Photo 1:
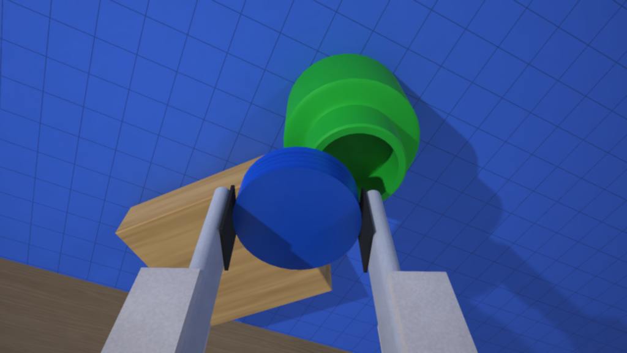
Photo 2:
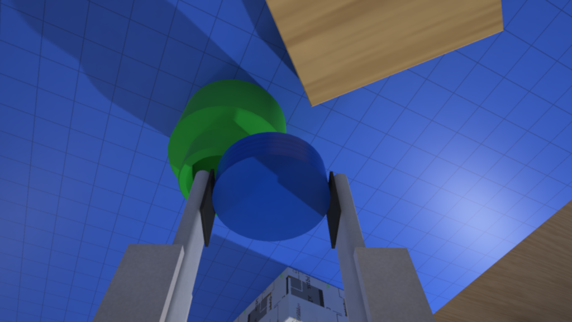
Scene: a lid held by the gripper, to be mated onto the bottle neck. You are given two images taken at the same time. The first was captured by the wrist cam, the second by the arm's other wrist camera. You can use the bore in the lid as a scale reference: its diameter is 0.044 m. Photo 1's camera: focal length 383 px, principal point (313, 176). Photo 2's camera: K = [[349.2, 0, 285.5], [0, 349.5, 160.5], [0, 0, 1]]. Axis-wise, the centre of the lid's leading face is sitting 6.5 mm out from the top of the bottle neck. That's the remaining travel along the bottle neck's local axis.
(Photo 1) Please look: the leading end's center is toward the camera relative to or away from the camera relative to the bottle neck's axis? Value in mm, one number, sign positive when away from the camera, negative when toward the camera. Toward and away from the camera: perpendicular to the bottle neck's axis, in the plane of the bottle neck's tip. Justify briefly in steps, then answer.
Photo 1: leading end at (298, 198), bottle neck at (356, 170)
Photo 2: leading end at (271, 177), bottle neck at (222, 185)
Let g be the gap along the axis, d the offset away from photo 1's camera, and s the offset to the right in photo 1
s ≈ -24.7 mm
In photo 1 it looks 6.9 mm out along the axis: 0.56 g + 0.82 d + 0.12 s = 6.9
In photo 2 it looks -8.0 mm out along the axis: 0.63 g - 0.73 d + 0.27 s = -8.0
Solving: g = 6.6 mm, d = 7.5 mm
Final answer: 7.5
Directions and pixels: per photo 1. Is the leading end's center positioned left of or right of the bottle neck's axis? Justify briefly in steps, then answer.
Leading end at (298, 198), bottle neck at (356, 170)
Gap along the axis ≈ 6.5 mm
Pushed straight on, it lands at (299, 189)
Its miss has a component of 58.8 px left
Scale that way ≈ 2.38 px/mm
Offset = 58.8 / 2.38 = 24.7 mm
Final answer: left
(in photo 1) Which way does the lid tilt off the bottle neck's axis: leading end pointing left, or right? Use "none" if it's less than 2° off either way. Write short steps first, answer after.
Leading end at (298, 198)
10 mm back along its center line: (297, 213)
If it were straight, that would be at (298, 214)
The difference has a component of 0.5 px left
At about 2.55 px/mm, that's 0.5 / 2.55 = 0.2 mm
Its tail end leans asin(0.2 / 10) = 1° that way, so its leading end points right
Final answer: none
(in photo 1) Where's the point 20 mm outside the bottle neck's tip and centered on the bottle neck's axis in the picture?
(362, 200)
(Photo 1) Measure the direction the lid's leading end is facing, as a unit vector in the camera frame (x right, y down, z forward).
[0.01, -0.52, 0.85]
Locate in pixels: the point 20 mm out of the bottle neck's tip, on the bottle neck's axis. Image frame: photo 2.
(215, 214)
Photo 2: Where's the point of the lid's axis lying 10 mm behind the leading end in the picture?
(271, 192)
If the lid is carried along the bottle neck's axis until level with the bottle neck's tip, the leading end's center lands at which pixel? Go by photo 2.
(271, 169)
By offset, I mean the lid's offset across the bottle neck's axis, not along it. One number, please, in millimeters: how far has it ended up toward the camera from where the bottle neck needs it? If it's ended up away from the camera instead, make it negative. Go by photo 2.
+13.3 mm
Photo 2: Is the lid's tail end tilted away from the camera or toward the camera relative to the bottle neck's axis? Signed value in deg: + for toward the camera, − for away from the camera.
-2
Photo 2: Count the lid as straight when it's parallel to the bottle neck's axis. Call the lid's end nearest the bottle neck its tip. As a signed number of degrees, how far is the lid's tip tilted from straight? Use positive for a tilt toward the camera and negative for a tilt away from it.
+2°
